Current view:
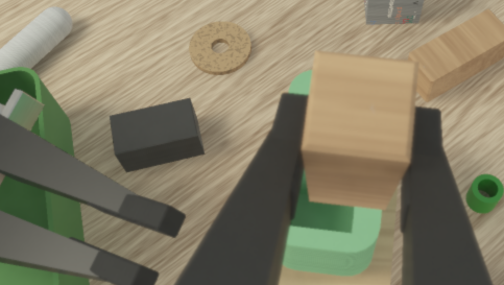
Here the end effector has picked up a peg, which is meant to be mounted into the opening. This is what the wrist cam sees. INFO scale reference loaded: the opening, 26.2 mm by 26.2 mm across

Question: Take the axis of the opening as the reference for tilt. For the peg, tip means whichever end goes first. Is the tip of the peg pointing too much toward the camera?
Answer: No
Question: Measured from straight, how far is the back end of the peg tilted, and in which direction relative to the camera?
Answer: 12°, toward the camera
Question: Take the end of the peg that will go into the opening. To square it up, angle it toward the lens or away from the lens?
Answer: Toward the lens
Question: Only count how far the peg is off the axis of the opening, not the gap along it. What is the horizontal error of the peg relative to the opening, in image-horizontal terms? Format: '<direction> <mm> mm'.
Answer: right 9.8 mm
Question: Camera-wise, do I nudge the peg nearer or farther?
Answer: farther
